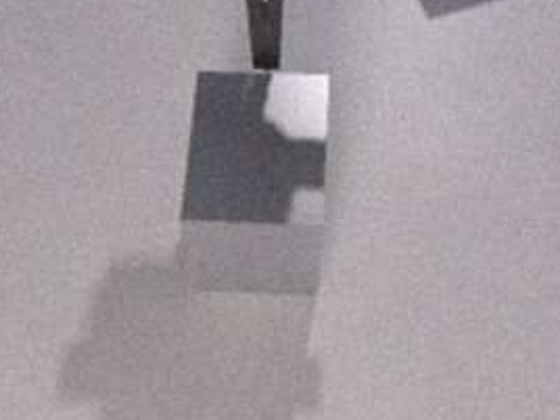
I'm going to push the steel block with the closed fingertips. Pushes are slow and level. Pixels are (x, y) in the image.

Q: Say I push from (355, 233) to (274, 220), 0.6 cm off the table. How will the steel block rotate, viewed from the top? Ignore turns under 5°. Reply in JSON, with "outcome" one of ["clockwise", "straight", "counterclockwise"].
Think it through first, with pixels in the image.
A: In the image, it goes mostly left.
The center of mass is at (259, 186). Projected to the push's height, it's at (260, 217).
The push's line passes through the center of mass.
Pushing left, through the center of mass, slides it with almost no turn.
Answer: {"outcome": "straight"}
